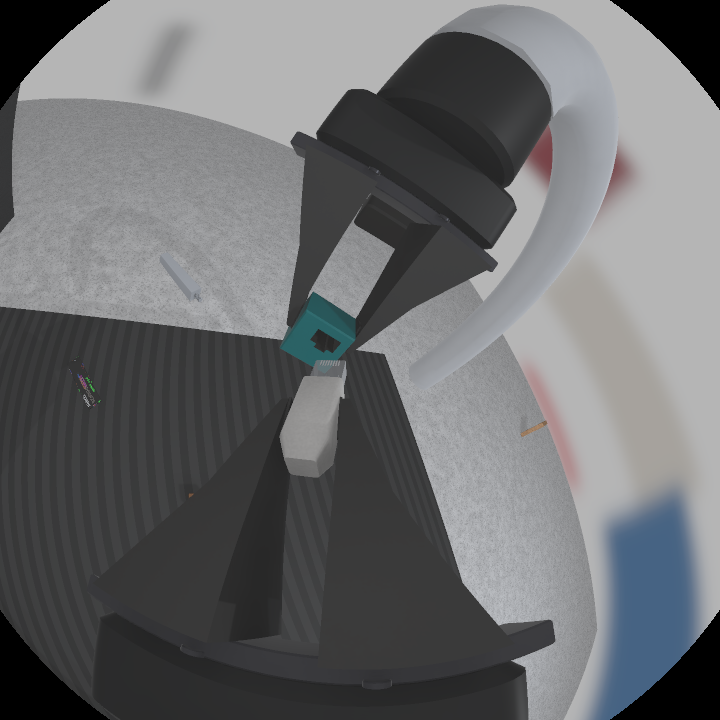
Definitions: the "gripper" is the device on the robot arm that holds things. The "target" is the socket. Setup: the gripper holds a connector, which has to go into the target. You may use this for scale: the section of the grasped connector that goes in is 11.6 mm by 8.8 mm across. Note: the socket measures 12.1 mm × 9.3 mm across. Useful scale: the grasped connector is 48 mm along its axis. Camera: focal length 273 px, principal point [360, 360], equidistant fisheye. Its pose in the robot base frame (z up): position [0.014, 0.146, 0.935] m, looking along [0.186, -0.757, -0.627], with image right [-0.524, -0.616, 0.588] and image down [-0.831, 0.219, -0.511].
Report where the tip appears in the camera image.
[331, 366]

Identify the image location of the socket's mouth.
[325, 341]

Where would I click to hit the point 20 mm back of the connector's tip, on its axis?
[321, 400]

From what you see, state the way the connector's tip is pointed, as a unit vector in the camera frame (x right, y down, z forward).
[0.09, -0.54, 0.84]

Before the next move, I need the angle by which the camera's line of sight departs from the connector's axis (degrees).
36

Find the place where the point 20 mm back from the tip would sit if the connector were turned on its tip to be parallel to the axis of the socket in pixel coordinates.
[327, 403]

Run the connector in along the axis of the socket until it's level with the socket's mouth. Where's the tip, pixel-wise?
[334, 343]

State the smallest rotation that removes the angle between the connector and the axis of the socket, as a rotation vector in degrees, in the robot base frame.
[0, -1, 7]

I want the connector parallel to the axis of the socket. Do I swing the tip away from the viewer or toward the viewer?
toward

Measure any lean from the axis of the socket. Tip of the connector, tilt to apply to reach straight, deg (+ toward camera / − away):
3°

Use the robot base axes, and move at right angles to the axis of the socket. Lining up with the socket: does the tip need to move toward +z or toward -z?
-z

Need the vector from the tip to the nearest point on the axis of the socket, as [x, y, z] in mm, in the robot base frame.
[2.8, 2.8, -1.2]

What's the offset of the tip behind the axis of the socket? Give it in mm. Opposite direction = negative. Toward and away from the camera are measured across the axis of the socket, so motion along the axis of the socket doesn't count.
1

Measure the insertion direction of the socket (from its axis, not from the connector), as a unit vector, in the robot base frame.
[0.65, -0.73, -0.19]

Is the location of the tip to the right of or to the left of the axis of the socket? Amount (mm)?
4 mm right

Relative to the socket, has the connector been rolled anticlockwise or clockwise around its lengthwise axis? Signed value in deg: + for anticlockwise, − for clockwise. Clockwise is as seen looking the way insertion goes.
39

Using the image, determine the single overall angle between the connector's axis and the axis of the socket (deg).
7
